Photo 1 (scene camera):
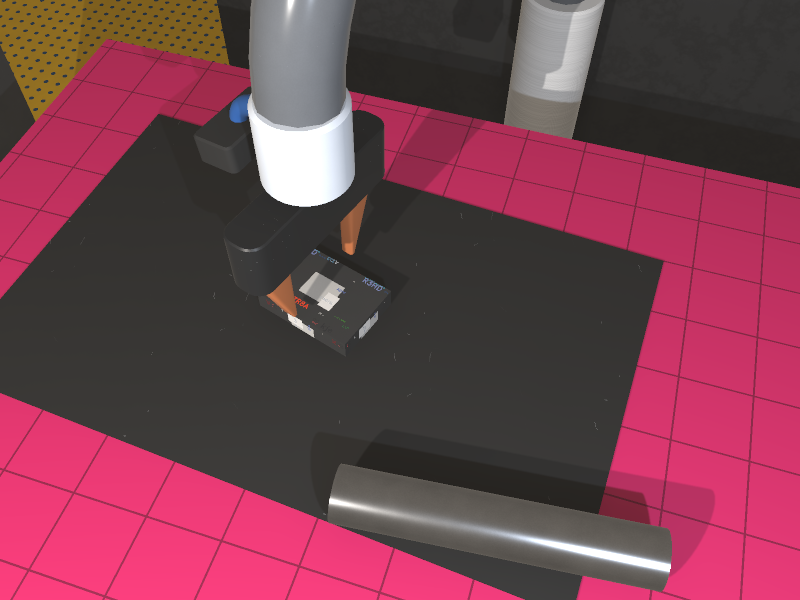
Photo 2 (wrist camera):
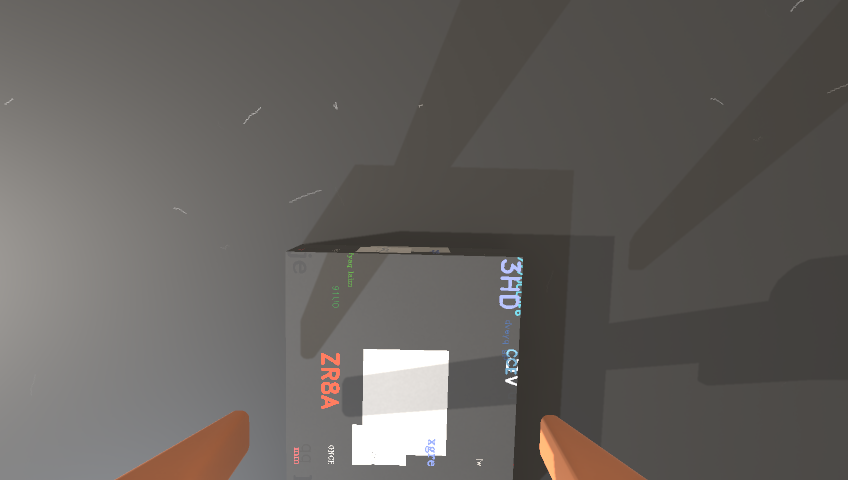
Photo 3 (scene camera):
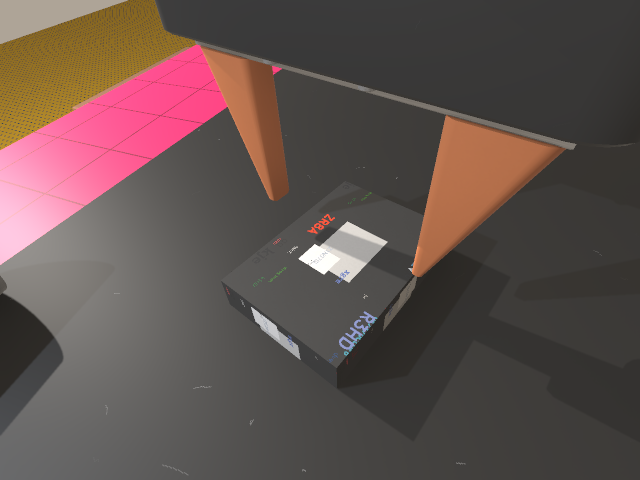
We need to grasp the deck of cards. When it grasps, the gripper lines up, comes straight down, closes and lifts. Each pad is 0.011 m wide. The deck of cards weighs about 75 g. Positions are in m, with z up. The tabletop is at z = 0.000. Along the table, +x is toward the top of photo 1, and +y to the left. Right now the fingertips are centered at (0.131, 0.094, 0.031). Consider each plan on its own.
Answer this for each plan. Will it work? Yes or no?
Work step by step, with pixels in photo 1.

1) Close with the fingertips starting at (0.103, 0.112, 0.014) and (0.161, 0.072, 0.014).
Open fingertips: (296, 322) and (349, 264)
Their height above the table: 0.014 m
Way in: clear.
The fingers overlap it by 0.003 m from their tips.
Width at the pads: 0.061 m
Once gripped, the pads press on it head-on.
Weight: about 75 g
Center of mass: (325, 298), 0.001 m horizontally from the middle of where it's gripped
The pads can hold that.
Answer: Yes

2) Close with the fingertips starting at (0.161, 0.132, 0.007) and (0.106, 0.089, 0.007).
Open fingertips: (278, 269) and (327, 324)
Their height above the table: 0.007 m
Way in: a finger hits the deck of cards at (332, 316).
Answer: No

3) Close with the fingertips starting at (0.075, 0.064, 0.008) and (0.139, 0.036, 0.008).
Open fingertips: (357, 357) and (393, 290)
Their height above the table: 0.008 m
Way in: clear.
The fingers overlap it by 0.010 m from their tips.
They meet a corner or a slope.
That's too steep for friction to hold.
Answer: No

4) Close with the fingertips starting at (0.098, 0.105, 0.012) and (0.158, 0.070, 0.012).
Open fingertips: (304, 329) and (353, 269)
Their height above the table: 0.012 m
Way in: clear.
The fingers overlap it by 0.006 m from their tips.
Width at the pads: 0.062 m
Once gripped, the pads press on it head-on.
Weight: about 75 g
Center of mass: (325, 298), 0.005 m horizontally from the middle of where it's gripped
The pads can hold that.
Answer: Yes

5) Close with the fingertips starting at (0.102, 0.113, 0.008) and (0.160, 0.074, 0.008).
Open fingertips: (295, 328) and (348, 270)
Their height above the table: 0.008 m
Way in: clear.
The fingers overlap it by 0.010 m from their tips.
Width at the pads: 0.061 m
Once gripped, the pads press on it head-on.
Weight: about 75 g
Center of mass: (325, 298), 0.002 m horizontally from the middle of where it's gripped
The pads can hold that.
Answer: Yes

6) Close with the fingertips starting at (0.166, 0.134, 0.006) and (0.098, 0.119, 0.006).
Open fingertips: (276, 265) and (287, 333)
Their height above the table: 0.006 m
Way in: clear.
The fingers overlap it by 0.011 m from their tips.
They meet a corner or a slope.
That's too steep for friction to hold.
Answer: No
